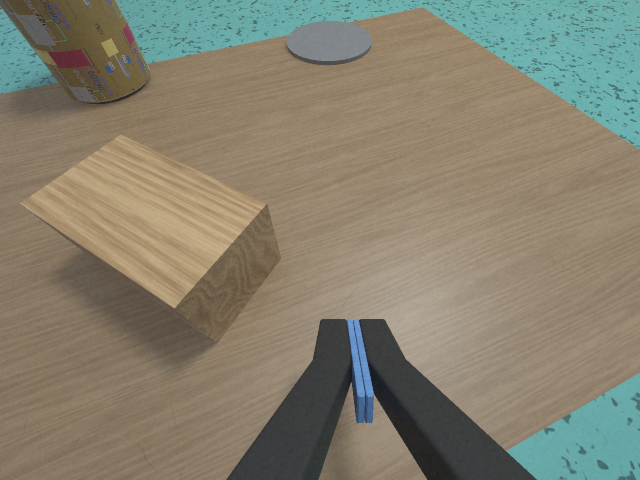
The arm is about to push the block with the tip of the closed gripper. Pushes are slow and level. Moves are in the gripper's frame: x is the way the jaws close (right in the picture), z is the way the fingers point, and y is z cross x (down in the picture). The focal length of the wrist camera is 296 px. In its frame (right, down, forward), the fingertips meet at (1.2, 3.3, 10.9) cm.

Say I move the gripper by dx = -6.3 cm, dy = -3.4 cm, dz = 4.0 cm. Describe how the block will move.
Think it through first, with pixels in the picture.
The push goes from (352, 330) to (211, 218).
In the picture, it goes mostly left.
The center of mass is at (166, 234). Projected to the push's height, it's at (151, 215).
The push's line passes above the center of mass.
Pushing left, above the center of mass, turns it counterclockwise.
Answer: It slides, and turns counterclockwise by about 10° (seen from above).

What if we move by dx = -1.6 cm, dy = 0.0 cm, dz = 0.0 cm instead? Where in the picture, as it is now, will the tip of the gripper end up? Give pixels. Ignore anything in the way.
(310, 330)

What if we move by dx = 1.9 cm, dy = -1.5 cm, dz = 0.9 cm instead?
(401, 283)

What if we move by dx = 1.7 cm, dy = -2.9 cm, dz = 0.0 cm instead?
(403, 256)

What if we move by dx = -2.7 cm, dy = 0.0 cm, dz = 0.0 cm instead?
(278, 330)

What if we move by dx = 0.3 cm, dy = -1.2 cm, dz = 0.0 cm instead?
(360, 301)

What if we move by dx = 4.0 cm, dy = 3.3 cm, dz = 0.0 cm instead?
(451, 401)
